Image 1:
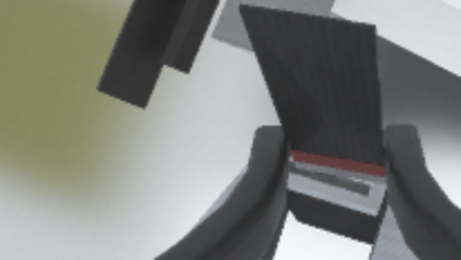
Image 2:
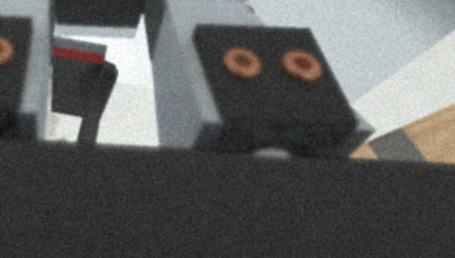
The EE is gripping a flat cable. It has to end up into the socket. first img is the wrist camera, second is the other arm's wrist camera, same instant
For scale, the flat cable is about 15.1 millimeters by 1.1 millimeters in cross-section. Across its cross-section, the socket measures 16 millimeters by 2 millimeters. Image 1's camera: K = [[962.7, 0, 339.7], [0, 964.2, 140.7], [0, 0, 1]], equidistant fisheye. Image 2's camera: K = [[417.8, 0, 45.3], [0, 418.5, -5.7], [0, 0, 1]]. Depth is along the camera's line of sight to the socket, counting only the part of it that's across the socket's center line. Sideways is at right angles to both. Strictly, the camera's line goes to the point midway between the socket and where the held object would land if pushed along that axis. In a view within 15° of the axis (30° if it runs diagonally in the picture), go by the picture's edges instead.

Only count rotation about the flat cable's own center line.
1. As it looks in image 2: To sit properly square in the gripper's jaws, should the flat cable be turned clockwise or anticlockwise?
Clockwise

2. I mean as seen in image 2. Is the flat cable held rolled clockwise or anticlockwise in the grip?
Anticlockwise

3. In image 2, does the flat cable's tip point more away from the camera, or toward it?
Toward

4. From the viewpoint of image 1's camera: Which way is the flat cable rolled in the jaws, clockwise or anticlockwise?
Clockwise

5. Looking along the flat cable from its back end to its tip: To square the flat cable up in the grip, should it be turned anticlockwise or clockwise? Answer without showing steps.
Anticlockwise
